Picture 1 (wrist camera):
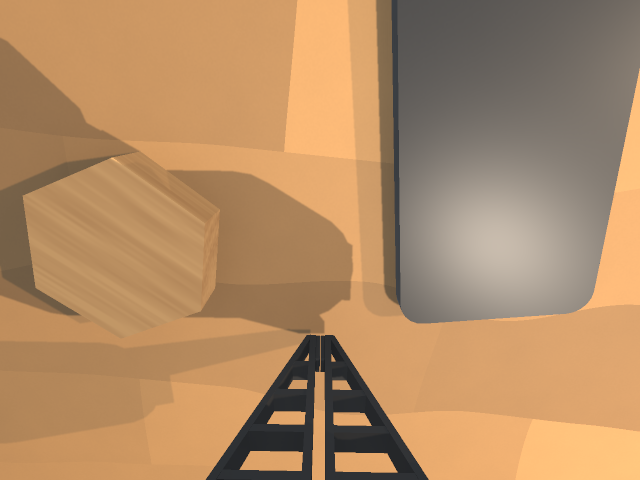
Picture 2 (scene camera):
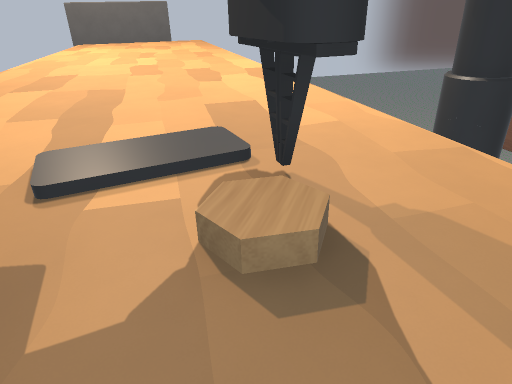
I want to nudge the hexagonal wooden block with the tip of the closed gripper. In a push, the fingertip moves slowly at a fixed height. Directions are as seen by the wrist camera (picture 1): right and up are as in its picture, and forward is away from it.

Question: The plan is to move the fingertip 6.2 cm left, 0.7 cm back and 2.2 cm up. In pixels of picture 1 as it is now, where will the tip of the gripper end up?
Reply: (152, 287)

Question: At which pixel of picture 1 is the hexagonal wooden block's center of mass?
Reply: (130, 247)

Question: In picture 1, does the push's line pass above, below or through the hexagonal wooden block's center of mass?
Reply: Below it

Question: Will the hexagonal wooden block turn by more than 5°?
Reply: Yes

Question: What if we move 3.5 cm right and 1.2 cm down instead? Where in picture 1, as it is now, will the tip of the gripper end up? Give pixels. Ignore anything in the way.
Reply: (410, 372)

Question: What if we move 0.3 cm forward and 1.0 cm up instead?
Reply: (320, 315)
